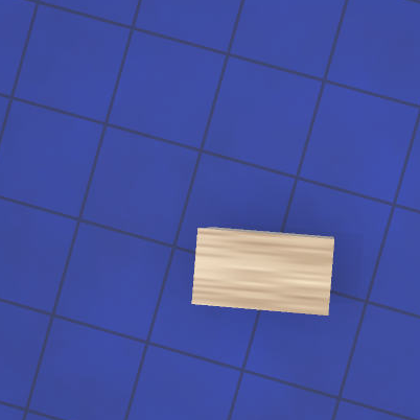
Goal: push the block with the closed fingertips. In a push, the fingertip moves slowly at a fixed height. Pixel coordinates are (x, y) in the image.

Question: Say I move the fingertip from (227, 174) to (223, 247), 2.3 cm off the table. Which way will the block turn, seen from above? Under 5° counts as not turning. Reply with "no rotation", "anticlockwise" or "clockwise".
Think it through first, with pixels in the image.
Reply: In the image, it goes mostly down.
The center of mass is at (266, 268).
The push's line passes left of the center of mass.
Pushing down, left of the center of mass, turns it counterclockwise.
Answer: anticlockwise
